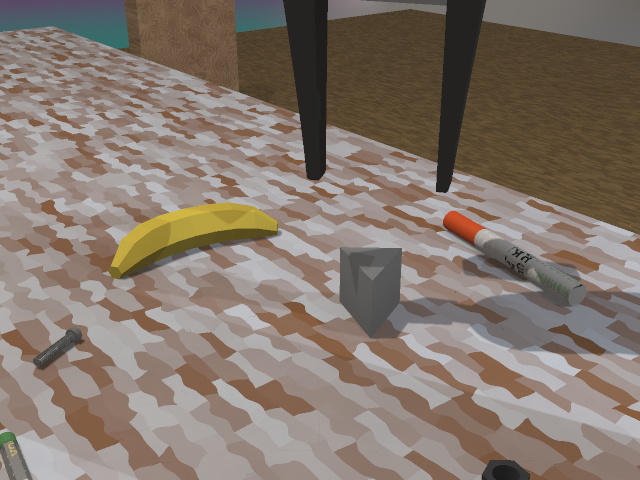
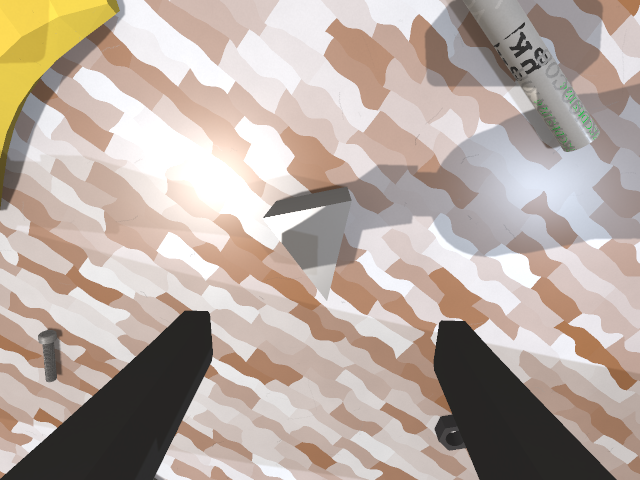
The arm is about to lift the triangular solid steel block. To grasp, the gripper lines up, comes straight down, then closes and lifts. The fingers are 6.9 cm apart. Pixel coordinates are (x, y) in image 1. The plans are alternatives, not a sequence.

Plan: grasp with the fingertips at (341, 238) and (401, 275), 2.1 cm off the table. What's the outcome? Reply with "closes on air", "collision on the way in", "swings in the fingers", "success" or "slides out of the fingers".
collision on the way in

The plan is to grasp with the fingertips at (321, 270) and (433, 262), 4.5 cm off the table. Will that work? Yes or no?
No

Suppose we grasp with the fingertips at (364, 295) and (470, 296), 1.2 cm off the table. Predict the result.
A finger hits the triangular solid steel block on the way in.
